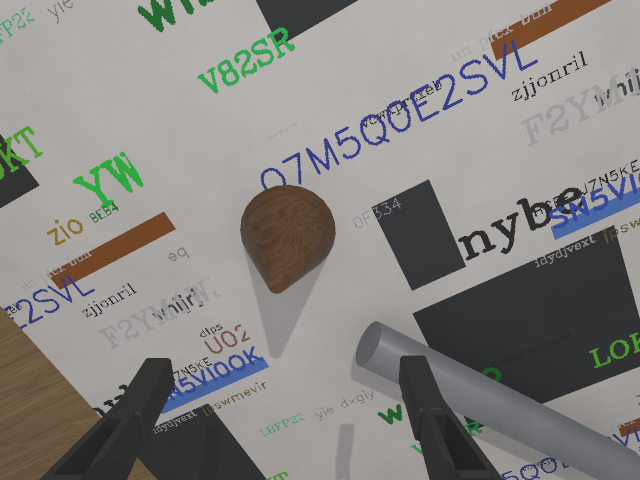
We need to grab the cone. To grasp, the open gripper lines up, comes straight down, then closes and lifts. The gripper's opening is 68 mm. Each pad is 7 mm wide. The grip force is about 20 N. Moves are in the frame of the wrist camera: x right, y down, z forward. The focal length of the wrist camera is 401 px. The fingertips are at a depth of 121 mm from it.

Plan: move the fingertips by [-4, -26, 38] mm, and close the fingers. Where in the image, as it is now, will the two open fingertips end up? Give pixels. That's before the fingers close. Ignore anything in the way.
[199, 275] and [371, 273]

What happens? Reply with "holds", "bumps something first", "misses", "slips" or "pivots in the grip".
holds
